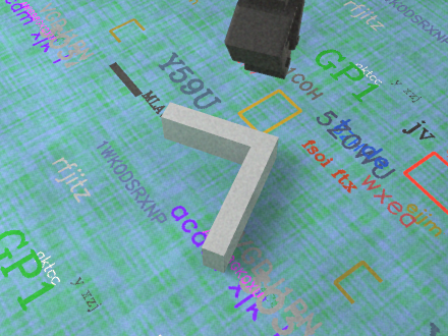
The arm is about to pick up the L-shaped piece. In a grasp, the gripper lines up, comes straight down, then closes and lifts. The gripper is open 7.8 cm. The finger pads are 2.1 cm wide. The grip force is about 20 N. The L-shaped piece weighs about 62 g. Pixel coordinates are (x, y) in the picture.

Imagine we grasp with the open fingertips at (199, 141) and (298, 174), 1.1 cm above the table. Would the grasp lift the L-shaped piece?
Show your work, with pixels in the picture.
Way in: a finger hits the L-shaped piece at (203, 117).
Answer: No.
